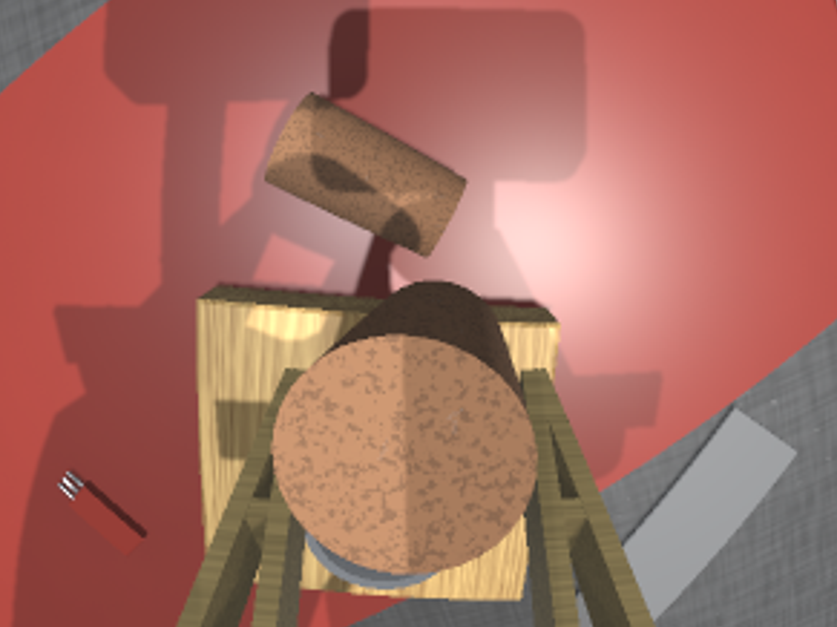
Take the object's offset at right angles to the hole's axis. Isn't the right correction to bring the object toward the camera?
No

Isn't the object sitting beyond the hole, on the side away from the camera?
No

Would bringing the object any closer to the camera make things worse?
Yes

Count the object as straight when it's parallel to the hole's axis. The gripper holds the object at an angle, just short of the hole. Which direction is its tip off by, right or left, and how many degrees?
Right, 6 degrees

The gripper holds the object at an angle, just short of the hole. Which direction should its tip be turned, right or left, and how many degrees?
Left, 6 degrees

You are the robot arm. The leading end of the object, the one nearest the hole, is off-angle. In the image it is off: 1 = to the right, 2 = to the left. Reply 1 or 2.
1

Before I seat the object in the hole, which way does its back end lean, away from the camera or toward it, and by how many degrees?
Toward the camera, by 2 degrees.

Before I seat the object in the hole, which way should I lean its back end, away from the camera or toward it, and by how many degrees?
Away from the camera, by 2 degrees.

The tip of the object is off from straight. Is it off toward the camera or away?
away

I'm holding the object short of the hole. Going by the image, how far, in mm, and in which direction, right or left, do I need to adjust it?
7.9 mm, left

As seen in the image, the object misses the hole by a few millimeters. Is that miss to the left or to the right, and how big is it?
To the right, 7.9 mm

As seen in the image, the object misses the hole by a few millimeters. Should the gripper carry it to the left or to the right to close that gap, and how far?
To the left, 7.9 mm
